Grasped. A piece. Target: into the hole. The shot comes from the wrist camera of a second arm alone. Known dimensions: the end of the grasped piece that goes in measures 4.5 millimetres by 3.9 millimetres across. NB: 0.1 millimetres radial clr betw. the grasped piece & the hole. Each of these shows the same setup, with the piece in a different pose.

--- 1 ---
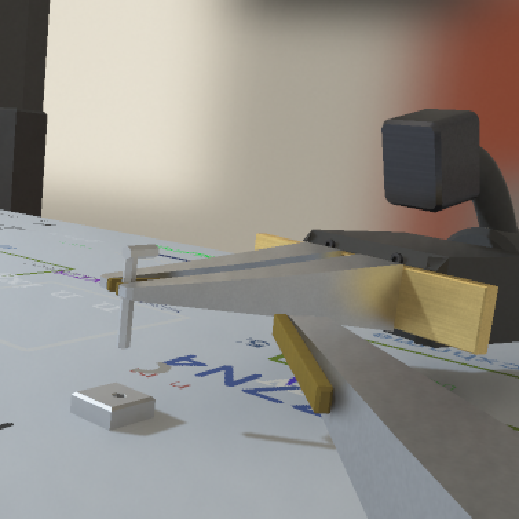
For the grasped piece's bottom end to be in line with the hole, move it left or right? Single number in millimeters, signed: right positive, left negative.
0

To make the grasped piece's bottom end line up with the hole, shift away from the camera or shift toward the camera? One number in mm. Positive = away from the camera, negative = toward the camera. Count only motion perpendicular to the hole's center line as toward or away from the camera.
0

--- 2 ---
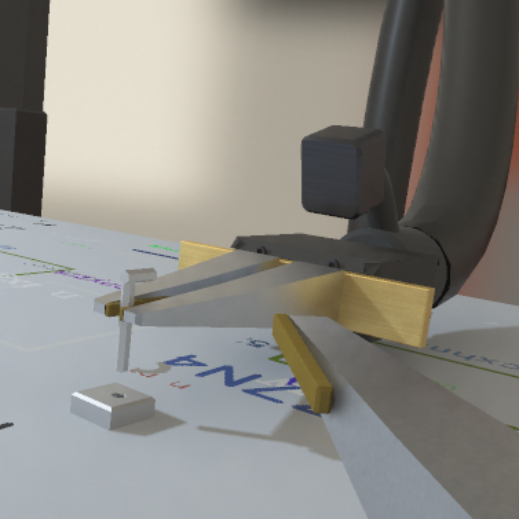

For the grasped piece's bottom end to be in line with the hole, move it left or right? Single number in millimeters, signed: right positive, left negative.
0

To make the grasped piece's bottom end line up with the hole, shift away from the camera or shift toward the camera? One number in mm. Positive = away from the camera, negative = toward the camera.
0
